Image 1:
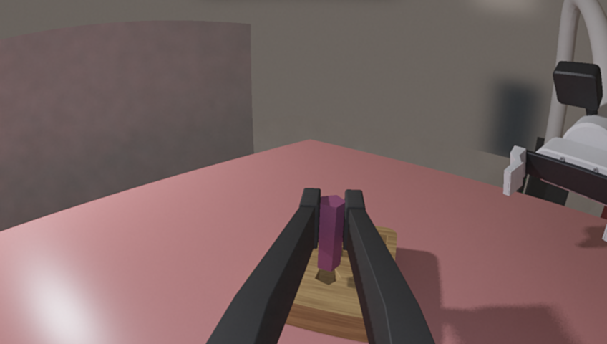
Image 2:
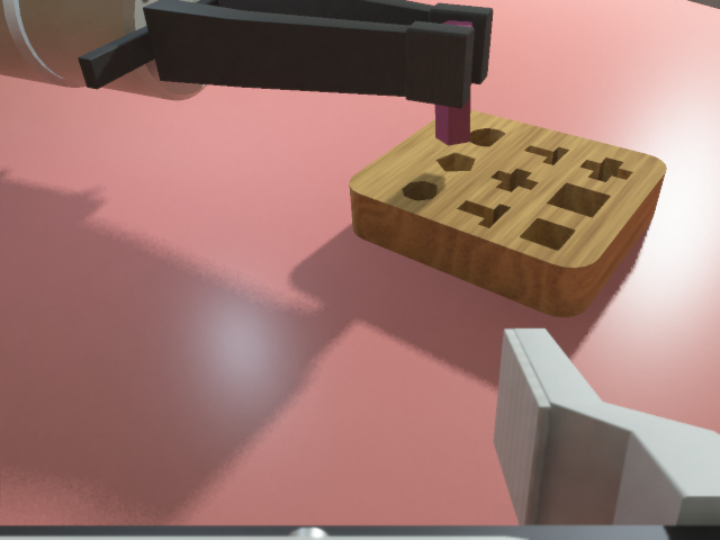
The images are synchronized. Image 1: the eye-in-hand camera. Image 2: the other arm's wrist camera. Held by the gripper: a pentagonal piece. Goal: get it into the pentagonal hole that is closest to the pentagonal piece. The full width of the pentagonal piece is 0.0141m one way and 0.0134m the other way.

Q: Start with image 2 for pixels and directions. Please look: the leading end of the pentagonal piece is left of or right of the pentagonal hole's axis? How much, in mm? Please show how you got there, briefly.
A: Tip at [454, 137], pentagonal hole at [456, 162]
Gap along the axis ≈ 10.7 mm
Pushed straight in, it lands at [453, 161]
Its miss has a component of 2.9 px left
Scale that way ≈ 2.5 px/mm
Offset = 2.9 / 2.5 = 1.2 mm
Answer: Left, 1.2 mm
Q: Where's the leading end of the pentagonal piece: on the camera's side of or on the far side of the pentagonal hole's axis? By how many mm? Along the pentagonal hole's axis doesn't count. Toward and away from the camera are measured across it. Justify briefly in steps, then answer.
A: Image 2: tip at [454, 137], pentagonal hole at [456, 162]
Image 1: tip at [327, 263], pentagonal hole at [327, 275]
Let g be the gap along the axis, d the offset away from image 2's camera, and s the offset to the right in image 2
s ≈ -1.2 mm
In image 2 it looks 9.8 mm out along the axis: 0.87 g + 0.48 d = 9.8
In image 1 it looks -0.5 mm across the axis (right is positive): -0.95 d - 0.3 s = -0.5
Solving: g = 10.8 mm, d = 0.9 mm
Answer: Far side, 0.9 mm
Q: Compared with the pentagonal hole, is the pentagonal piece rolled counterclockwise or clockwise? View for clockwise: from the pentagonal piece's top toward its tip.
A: Counterclockwise
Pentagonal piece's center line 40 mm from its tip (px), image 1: [332, 205]
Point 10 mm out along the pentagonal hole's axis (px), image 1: [328, 263]
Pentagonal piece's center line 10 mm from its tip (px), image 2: [454, 113]
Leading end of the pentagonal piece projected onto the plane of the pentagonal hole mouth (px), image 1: [326, 277]
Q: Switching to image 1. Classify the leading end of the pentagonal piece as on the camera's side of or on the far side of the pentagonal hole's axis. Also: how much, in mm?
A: Camera's side, 1.4 mm
